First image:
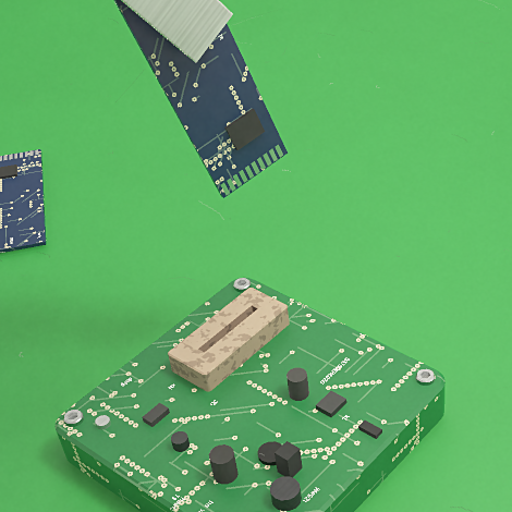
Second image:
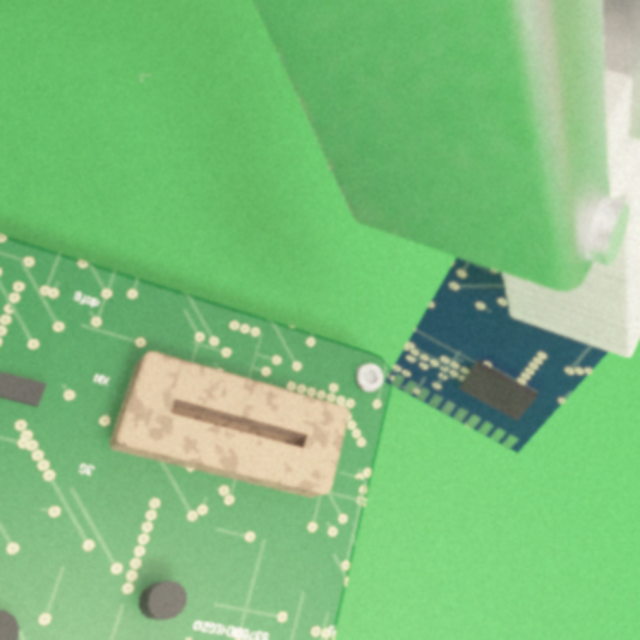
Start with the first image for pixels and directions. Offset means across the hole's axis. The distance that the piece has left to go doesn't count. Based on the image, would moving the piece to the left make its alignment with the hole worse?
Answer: No
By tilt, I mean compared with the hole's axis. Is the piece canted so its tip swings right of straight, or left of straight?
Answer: Right
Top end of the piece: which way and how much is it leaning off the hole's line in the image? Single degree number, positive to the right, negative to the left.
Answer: -16.7°
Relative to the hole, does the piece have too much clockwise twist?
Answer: Yes.
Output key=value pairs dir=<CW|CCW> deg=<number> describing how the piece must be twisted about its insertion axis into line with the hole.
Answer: dir=CCW deg=17.6
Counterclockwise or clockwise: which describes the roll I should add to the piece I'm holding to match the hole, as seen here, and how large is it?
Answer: Counterclockwise, 17.6°.
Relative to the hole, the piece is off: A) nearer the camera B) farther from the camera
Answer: B
